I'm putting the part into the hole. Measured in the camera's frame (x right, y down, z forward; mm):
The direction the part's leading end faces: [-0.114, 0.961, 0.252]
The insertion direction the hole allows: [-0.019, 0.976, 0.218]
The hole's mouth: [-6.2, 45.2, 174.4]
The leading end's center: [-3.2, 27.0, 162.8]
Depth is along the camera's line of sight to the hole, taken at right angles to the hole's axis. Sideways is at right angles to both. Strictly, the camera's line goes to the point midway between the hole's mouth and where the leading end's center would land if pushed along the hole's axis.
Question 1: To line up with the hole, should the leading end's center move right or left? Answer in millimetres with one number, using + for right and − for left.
-3

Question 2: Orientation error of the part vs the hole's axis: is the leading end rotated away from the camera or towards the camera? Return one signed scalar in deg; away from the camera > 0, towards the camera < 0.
2

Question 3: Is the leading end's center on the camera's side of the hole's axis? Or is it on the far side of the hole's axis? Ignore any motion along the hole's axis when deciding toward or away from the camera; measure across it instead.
Camera's side

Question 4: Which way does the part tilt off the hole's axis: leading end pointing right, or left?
Left
